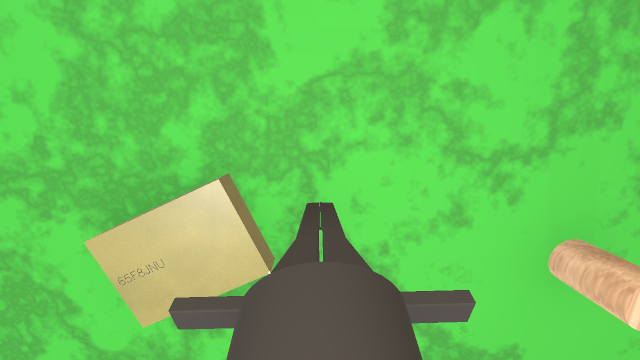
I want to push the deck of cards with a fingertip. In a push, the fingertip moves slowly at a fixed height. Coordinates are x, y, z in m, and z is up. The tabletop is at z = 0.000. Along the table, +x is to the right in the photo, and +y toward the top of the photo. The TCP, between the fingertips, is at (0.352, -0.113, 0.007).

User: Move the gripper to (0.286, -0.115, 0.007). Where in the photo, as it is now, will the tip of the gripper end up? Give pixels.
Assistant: (201, 209)

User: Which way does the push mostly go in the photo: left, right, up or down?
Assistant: left

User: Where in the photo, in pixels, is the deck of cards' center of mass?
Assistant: (185, 251)

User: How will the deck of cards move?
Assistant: It slides, and turns counterclockwise by about 20° (seen from above).
